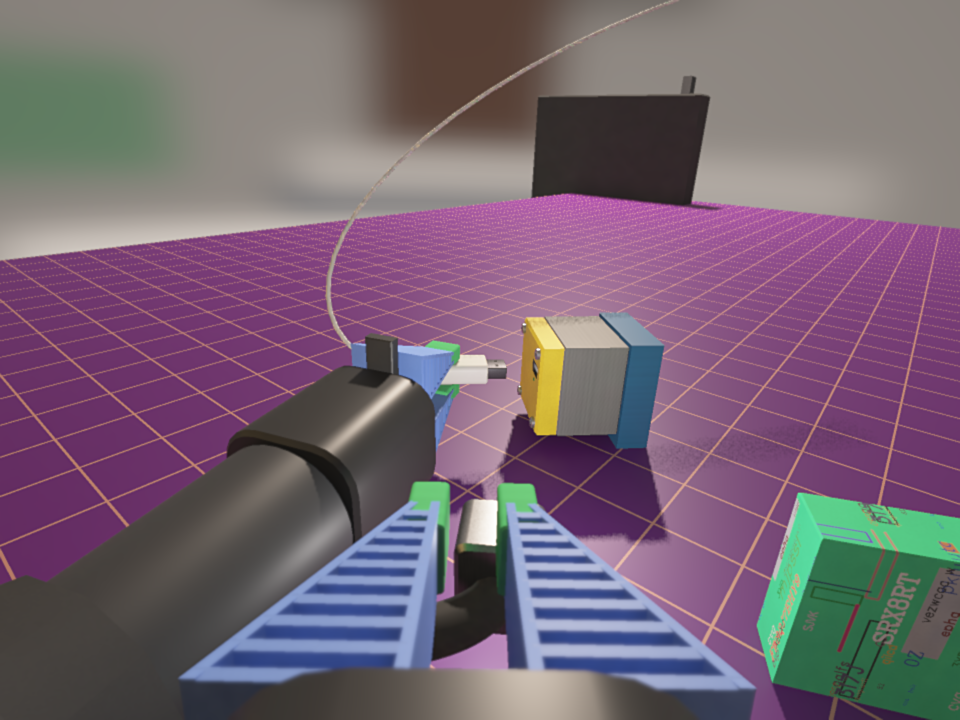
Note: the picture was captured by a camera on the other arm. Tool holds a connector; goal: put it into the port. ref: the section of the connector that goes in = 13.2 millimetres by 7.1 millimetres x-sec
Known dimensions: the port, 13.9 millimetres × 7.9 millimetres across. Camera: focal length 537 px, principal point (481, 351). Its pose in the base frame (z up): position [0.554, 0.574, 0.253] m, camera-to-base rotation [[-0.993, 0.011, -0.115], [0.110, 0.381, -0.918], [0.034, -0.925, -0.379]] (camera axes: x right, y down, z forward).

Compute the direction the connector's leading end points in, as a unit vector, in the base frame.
[-1.00, 0.00, -0.01]

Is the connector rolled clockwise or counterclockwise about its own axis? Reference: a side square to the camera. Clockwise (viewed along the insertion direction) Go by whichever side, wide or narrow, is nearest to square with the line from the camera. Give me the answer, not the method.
clockwise

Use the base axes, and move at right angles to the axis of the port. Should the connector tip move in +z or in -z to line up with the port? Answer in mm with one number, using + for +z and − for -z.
0

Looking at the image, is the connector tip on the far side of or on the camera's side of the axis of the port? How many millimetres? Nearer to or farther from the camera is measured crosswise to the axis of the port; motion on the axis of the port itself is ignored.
Unclear from this view: probably between 2 mm to the camera's side and 10 mm to the far side. I'd look again from closer, or from another side.

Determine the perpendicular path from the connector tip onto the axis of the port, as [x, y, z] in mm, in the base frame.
[0.0, 0.1, 0.0]

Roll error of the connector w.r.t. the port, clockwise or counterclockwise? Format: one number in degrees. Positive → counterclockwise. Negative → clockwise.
0.0

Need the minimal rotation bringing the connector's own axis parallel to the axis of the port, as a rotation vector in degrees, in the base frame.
[0, 0, 0]

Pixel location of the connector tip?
(505, 369)

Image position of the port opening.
(534, 368)

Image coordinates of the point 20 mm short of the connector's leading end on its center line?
(470, 369)

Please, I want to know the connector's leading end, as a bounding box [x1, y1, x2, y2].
[503, 358, 507, 379]

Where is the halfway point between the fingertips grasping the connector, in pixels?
(445, 366)

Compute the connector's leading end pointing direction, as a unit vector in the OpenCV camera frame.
[0.99, -0.01, 0.12]

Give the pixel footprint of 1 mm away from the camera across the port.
0.4

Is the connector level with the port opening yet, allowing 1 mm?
no

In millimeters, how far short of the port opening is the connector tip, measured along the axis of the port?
18 mm

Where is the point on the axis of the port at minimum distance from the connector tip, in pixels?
(505, 369)

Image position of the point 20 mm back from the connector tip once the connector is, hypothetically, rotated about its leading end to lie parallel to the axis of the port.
(470, 369)

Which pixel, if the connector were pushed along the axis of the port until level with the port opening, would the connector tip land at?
(534, 368)
